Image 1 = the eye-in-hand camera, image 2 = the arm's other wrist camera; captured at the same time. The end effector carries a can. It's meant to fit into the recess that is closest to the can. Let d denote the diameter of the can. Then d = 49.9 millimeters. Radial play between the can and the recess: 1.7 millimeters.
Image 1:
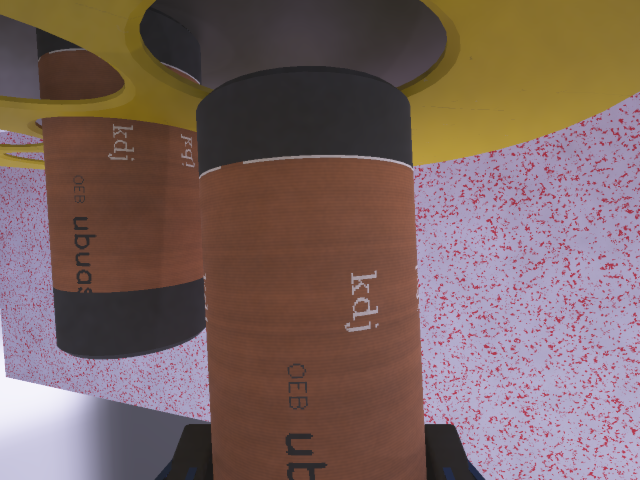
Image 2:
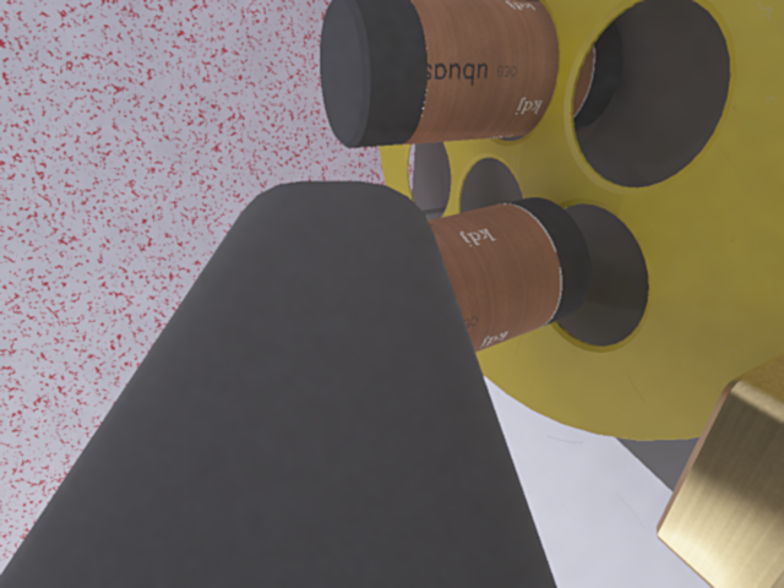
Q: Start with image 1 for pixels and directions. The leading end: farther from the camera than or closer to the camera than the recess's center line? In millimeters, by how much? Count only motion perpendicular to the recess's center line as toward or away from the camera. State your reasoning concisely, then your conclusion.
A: Image 1: leading end at (304, 112), recess at (297, 71)
Image 2: leading end at (542, 258), recess at (581, 276)
Let g be the gap along the axis, d the offset away from image 1's camera, and s the offset to the right in image 1
s ≈ 1.3 mm
In image 1 it looks 8.9 mm out along the axis: 0.93 g + 0.36 d = 8.9
In image 2 it looks -10.4 mm across the axis (down is positive): -0.63 d + 0.78 s = -10.4
Solving: g = 2.6 mm, d = 18.1 mm
=> Farther, 18.1 mm

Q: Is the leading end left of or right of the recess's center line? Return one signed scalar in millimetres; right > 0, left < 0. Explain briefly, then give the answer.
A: Leading end at (304, 112), recess at (297, 71)
Gap along the axis ≈ 2.5 mm
Pushed straight in, it lands at (304, 102)
Its miss has a component of 6.2 px right
Scale that way ≈ 4.63 px/mm
Offset = 6.2 / 4.63 = 1.3 mm
=> 1.3

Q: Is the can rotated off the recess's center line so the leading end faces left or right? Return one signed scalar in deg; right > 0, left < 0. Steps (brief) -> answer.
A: Leading end at (304, 112)
50 mm back along its center line: (313, 317)
If it were straight, that would be at (304, 313)
The difference has a component of 8.4 px right
At about 4.0 px/mm, that's 8.4 / 4.0 = 2.1 mm
Its tail end leans asin(2.1 / 50) = 2° that way, so its leading end points left
=> -2

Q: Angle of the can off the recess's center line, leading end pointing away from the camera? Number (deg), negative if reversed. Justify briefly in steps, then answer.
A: If it were straight, the can would be seen about 75° from end-on
It's seen about 70° from end-on
Its tail end leans 75 - 70 = 5° closer to the camera, so its leading end points farther from the camera
=> 5
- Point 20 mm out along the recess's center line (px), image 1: (298, 178)
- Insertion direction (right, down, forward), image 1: [0.00, -1.00, -0.08]
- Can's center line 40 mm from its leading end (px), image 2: (461, 283)
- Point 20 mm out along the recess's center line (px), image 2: (538, 286)
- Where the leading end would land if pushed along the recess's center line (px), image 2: (547, 257)

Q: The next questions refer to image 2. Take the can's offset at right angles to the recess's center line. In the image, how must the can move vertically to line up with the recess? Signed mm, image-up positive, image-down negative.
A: -9.9 mm

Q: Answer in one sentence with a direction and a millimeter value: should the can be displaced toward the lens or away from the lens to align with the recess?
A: It should be displaced 15.5 mm toward the lens.

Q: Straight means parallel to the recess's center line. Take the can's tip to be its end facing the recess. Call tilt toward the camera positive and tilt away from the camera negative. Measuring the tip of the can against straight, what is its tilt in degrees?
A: -2°

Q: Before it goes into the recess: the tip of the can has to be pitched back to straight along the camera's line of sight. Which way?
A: Toward the lens
